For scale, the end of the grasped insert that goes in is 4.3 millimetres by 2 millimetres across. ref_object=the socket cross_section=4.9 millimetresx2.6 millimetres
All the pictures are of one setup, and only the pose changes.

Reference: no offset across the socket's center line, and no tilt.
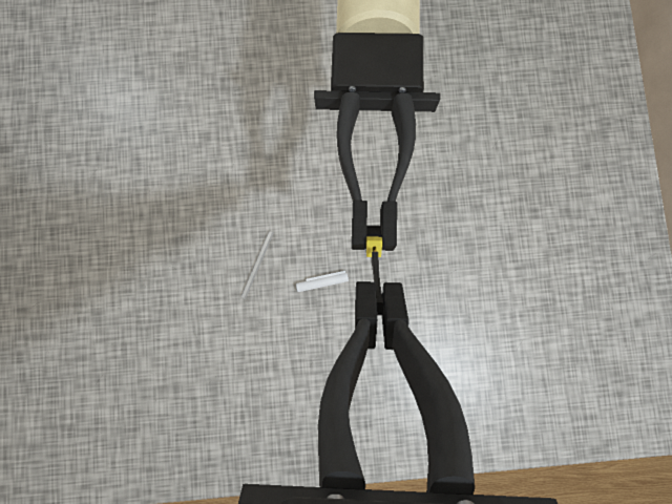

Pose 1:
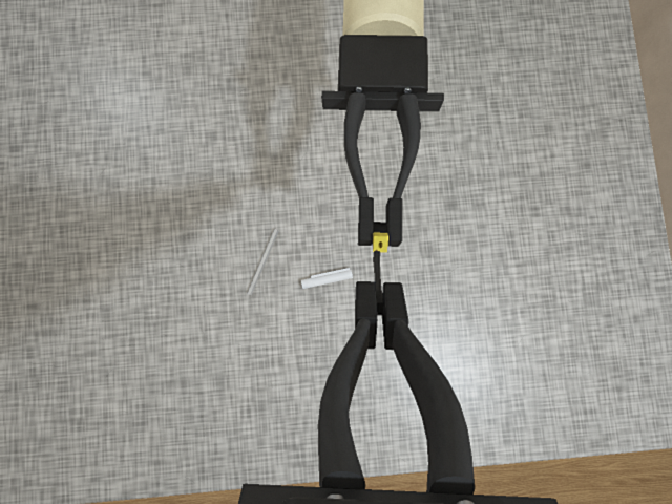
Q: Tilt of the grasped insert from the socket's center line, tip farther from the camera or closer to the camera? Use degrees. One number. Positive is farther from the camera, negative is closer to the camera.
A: -1
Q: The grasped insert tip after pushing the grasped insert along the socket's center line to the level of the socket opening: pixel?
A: [375, 242]
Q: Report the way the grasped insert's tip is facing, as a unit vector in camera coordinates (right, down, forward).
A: [0.06, -0.50, 0.87]

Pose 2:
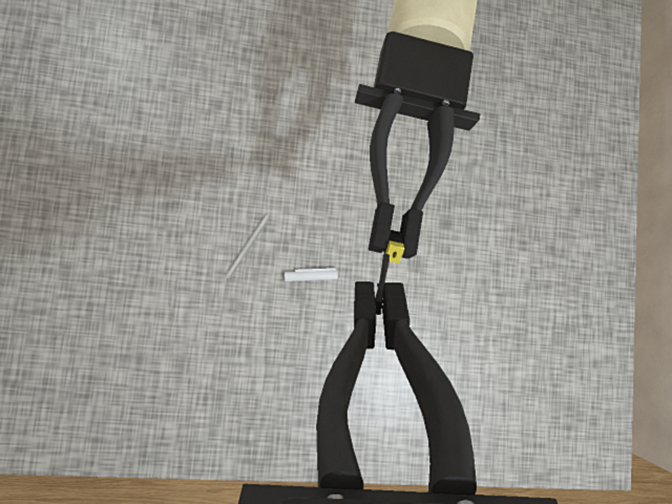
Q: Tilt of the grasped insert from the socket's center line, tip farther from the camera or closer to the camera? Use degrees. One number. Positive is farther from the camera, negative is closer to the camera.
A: 4
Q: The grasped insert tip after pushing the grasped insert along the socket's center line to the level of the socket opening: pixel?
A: [386, 253]
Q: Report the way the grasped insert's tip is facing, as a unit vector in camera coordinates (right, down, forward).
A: [0.19, -0.44, 0.88]

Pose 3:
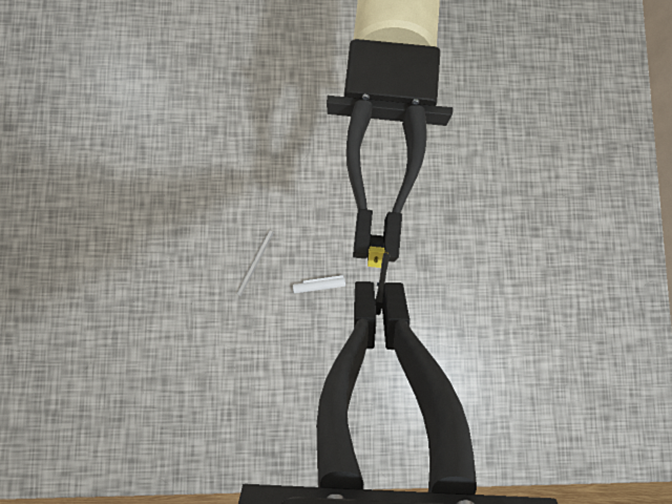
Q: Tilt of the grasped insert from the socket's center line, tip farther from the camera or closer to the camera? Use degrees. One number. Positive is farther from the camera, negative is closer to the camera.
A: 2
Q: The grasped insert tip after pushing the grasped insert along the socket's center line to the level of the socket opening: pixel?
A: [386, 254]
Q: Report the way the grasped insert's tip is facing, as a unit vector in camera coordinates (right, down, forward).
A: [0.18, -0.46, 0.87]

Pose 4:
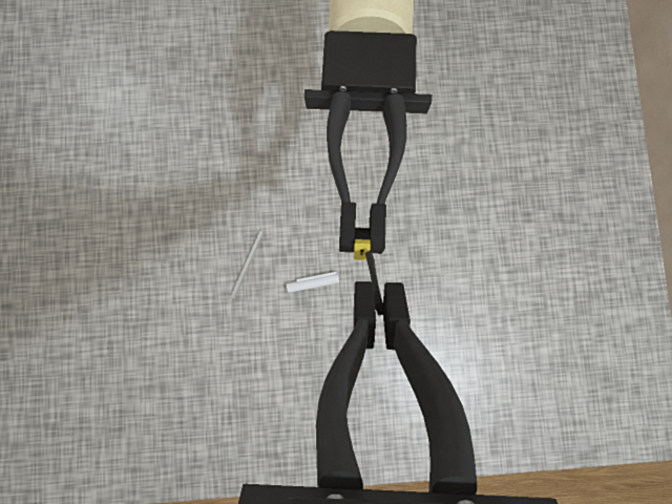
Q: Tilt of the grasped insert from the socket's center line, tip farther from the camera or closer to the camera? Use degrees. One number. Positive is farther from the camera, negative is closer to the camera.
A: 0
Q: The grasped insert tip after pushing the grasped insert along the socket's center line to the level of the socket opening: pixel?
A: [369, 252]
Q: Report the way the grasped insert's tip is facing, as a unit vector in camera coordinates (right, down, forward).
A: [-0.03, -0.49, 0.87]

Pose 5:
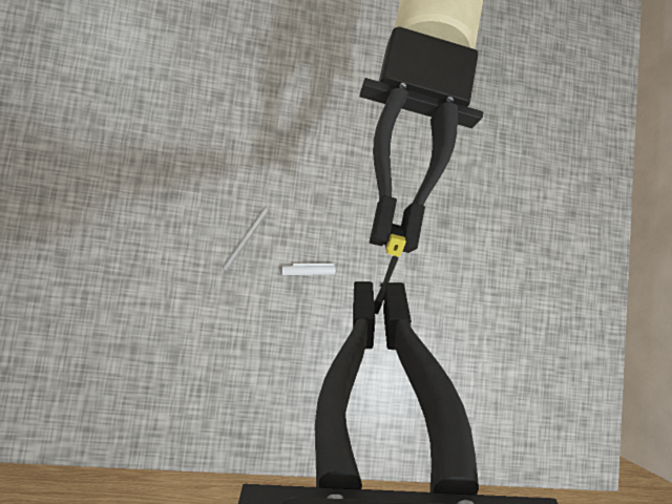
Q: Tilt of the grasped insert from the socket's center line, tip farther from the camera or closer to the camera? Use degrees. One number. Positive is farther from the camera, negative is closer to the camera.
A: 6
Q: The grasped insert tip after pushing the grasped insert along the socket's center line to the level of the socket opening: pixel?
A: [393, 252]
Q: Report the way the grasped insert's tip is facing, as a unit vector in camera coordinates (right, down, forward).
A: [0.29, -0.42, 0.86]
